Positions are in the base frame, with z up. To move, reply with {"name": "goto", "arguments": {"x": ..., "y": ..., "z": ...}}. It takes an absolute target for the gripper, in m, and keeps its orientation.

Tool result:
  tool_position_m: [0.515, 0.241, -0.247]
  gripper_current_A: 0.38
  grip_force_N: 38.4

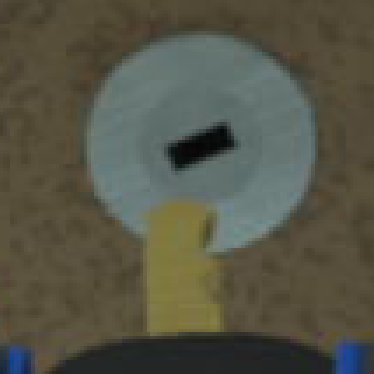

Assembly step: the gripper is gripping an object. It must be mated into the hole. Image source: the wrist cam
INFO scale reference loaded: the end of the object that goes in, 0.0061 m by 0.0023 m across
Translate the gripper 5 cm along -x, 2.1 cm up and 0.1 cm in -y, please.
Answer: {"name": "goto", "arguments": {"x": 0.465, "y": 0.240, "z": -0.226}}

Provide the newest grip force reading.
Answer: 38.4 N
